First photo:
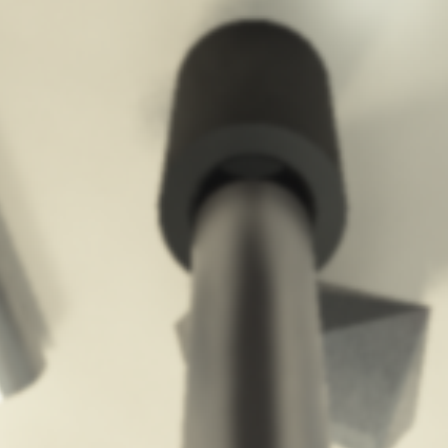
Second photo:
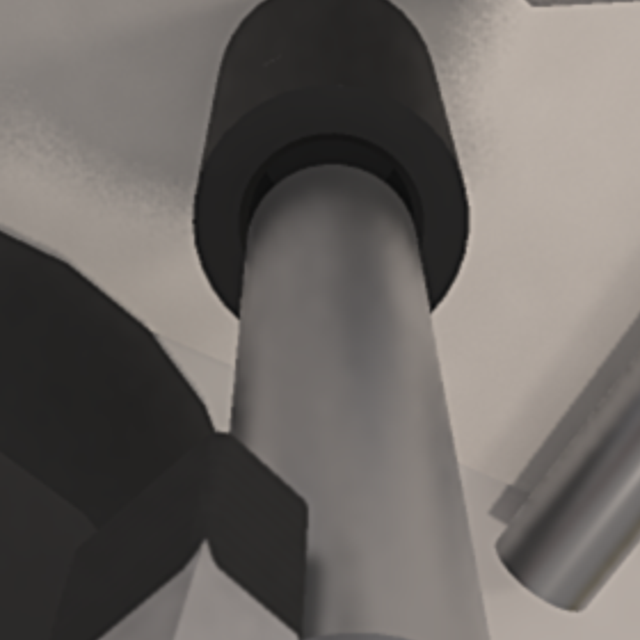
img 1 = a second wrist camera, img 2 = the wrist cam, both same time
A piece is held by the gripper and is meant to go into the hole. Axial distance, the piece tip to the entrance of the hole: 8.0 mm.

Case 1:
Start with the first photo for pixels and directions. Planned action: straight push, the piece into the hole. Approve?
Yes. It's lined up and straight, so push it straight in.
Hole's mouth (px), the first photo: [252, 212]
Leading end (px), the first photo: [252, 232]
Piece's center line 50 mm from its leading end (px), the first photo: [255, 399]
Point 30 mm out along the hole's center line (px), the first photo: [252, 296]
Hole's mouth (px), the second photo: [331, 226]
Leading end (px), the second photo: [332, 249]
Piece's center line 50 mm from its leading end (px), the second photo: [340, 433]
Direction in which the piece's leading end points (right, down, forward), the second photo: [-0.03, -0.54, 0.84]
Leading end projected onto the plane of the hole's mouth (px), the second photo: [331, 226]
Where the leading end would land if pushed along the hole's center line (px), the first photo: [252, 212]
